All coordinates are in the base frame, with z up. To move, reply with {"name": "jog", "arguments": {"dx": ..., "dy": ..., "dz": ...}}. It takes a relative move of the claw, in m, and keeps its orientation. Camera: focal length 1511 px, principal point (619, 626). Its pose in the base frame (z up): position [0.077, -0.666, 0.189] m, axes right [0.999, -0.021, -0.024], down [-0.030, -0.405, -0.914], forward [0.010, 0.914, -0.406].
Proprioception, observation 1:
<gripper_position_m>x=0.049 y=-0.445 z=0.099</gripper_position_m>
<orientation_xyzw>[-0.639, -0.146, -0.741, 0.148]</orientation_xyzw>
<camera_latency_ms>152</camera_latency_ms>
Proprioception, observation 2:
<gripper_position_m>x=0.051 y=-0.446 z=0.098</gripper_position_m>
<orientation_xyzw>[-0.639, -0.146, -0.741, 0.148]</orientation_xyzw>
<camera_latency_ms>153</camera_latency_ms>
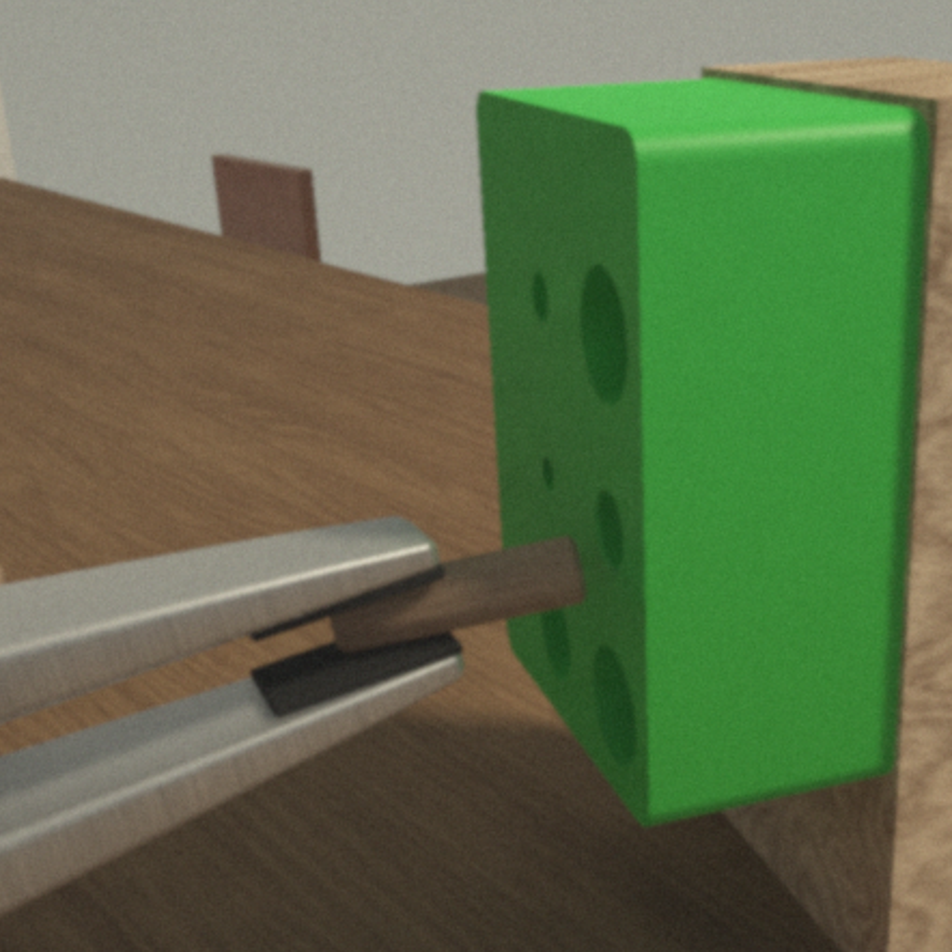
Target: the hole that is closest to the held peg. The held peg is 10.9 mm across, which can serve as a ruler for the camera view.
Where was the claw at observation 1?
x=0.049 y=-0.445 z=0.099
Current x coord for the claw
0.051 m
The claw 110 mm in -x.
{"name": "jog", "arguments": {"dx": -0.110, "dy": 0.000, "dz": 0.000}}
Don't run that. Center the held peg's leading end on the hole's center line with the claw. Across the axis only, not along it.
{"name": "jog", "arguments": {"dx": 0.000, "dy": 0.000, "dz": 0.006}}
